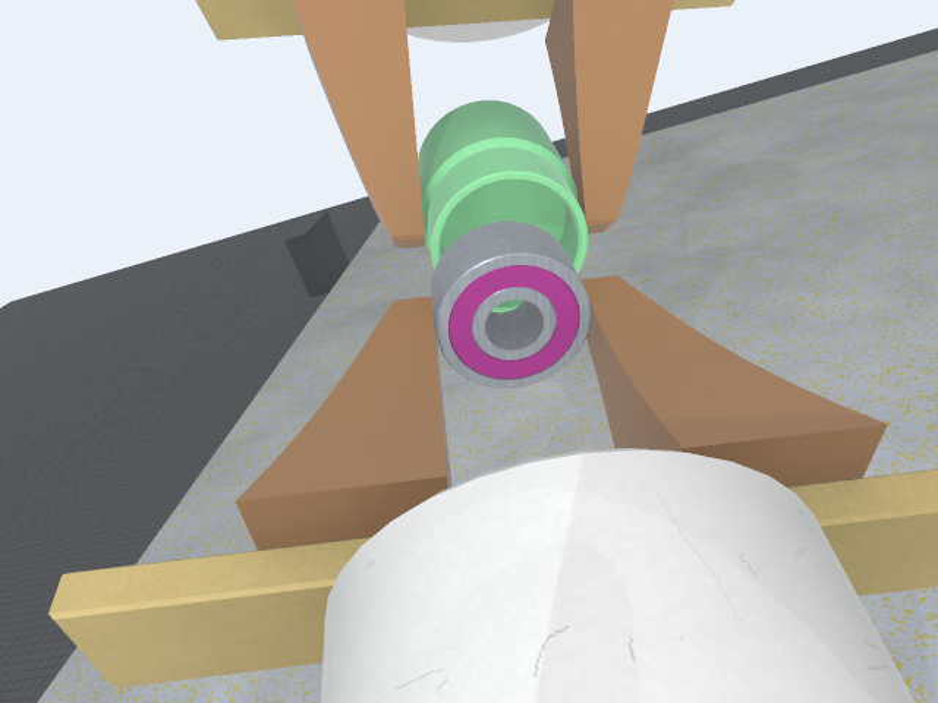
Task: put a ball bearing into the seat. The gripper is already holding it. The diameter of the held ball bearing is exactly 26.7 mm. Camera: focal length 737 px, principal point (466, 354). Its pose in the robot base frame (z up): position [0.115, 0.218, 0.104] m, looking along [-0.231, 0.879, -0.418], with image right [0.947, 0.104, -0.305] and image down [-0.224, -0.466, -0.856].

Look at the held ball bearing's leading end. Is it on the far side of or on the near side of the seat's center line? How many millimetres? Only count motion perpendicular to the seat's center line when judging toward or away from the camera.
1 mm to the far side

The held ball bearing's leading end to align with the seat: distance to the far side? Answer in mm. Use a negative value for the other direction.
-1

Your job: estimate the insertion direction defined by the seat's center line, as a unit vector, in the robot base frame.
[-0.15, 0.98, 0.15]

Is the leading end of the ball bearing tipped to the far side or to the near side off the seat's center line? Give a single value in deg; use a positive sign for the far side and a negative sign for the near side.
0.1

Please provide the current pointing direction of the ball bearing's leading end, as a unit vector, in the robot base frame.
[-0.18, 0.97, 0.15]

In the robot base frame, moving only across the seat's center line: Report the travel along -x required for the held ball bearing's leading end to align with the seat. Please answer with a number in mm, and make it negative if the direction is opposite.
-4
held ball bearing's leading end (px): (502, 288)
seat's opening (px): (510, 248)
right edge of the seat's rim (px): (577, 228)
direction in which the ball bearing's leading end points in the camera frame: [-0.11, -0.54, 0.83]
